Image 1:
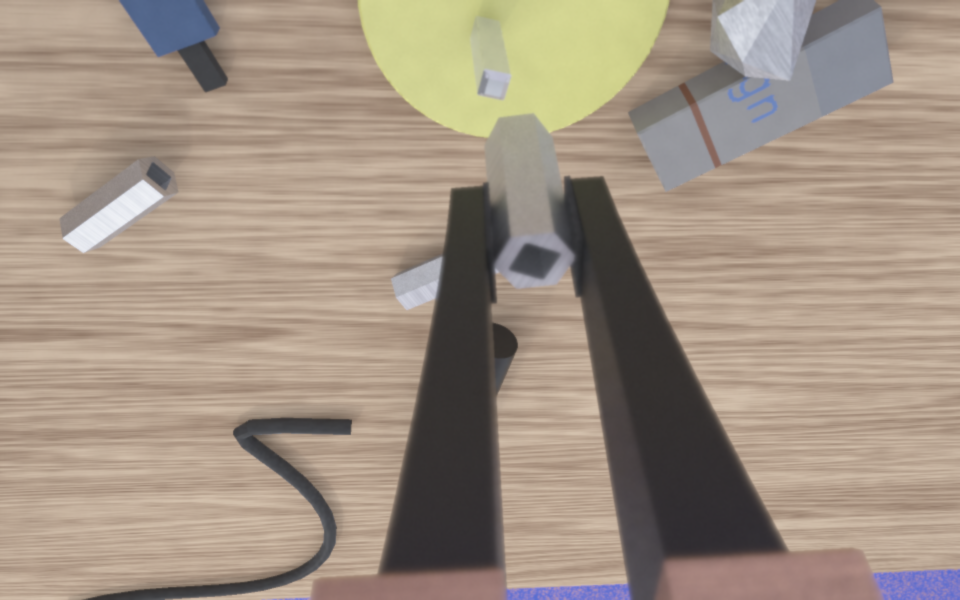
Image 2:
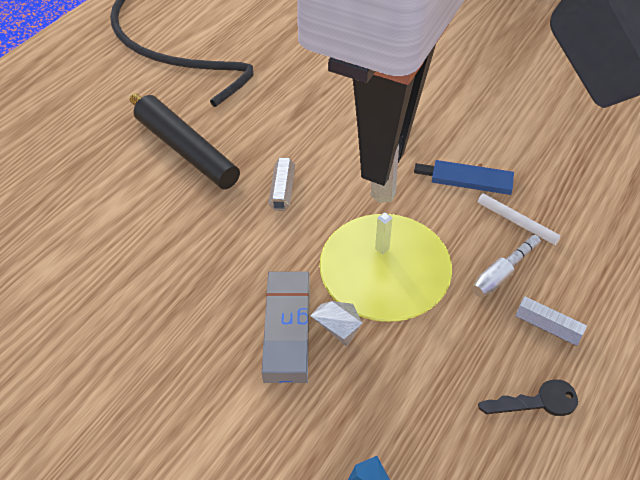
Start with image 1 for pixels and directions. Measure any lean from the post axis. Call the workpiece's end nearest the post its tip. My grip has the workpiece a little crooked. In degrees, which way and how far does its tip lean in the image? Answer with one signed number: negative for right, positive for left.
-2°
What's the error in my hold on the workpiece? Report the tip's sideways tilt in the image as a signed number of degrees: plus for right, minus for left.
2°
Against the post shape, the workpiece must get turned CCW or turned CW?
CCW
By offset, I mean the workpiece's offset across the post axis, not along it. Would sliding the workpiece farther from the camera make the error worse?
Yes
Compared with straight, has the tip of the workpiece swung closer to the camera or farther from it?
closer
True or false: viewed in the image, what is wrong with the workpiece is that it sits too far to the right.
True
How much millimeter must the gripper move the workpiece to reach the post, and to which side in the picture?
3 mm to the left
